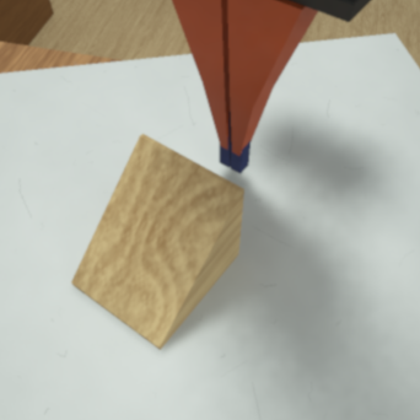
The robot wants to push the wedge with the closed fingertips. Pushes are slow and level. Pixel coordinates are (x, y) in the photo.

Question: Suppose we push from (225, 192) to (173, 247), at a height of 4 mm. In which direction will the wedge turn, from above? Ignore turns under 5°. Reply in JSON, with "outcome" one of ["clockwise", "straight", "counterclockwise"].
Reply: {"outcome": "straight"}
